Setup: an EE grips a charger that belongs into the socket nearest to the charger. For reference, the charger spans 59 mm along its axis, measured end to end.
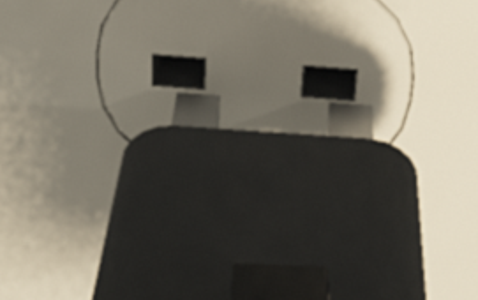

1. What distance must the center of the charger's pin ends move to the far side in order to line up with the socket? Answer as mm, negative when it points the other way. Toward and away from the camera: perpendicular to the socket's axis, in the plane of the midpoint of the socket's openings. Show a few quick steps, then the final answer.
Leading end at (274, 107), socket at (253, 77)
Gap along the axis ≈ 2.1 mm
Pushed straight in, it lands at (274, 98)
Its miss has a component of 18.5 px to the far side
Scale that way ≈ 5.64 px/mm
Offset = 18.5 / 5.64 = 3.3 mm
Answer: -3.3
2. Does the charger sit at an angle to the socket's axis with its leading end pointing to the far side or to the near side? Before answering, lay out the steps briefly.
If it were straight, the charger would be seen about 37° from end-on
It's seen about 39° from end-on
Its back end leans 39 - 37 = 2° to the far side, so its leading end points to the near side
Answer: near side
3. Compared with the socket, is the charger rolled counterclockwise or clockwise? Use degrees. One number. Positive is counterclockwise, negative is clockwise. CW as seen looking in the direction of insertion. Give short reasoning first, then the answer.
Across its leading end, its midline runs from (177, 101) to (371, 113)
Matched to the socket, that would run from (177, 101) to (371, 113)
So it's rolled about 0°
Answer: 0
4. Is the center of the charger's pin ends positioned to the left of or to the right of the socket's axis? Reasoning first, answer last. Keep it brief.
Leading end at (274, 107), socket at (253, 77)
Gap along the axis ≈ 2.1 mm
Pushed straight in, it lands at (274, 98)
Its miss has a component of 23.4 px right
Scale that way ≈ 6.84 px/mm
Offset = 23.4 / 6.84 = 3.4 mm
Answer: right
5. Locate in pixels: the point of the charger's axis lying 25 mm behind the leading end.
(265, 232)
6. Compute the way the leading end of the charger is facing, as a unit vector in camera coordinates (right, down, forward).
[0.05, -0.47, 0.88]
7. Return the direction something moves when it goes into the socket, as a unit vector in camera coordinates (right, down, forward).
[0.07, -0.42, 0.90]
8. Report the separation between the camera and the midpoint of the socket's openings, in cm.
19.5 cm
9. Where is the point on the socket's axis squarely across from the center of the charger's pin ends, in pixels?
(252, 86)
